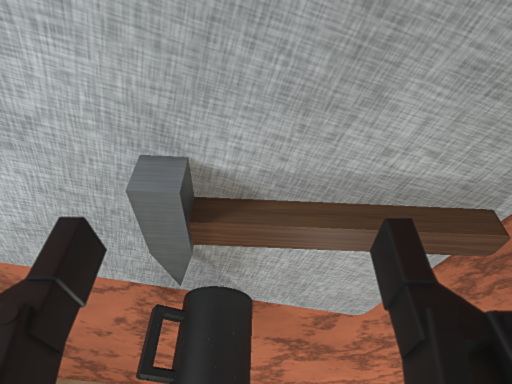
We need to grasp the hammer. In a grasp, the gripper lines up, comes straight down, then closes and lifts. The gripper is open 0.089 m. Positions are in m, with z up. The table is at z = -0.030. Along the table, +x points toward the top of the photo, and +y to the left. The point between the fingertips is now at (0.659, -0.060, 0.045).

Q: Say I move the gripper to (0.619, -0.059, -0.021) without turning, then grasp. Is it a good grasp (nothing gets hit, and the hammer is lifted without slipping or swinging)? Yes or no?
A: No

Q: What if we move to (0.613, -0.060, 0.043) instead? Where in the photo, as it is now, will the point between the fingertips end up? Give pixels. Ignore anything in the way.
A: (240, 291)

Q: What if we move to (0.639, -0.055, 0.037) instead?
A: (224, 247)

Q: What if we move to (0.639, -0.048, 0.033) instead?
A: (209, 236)

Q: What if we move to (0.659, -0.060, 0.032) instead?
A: (237, 203)

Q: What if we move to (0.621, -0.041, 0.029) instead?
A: (198, 252)

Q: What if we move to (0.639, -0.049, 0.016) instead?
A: (214, 204)

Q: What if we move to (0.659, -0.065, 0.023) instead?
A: (251, 184)

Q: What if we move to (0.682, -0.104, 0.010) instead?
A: (368, 112)
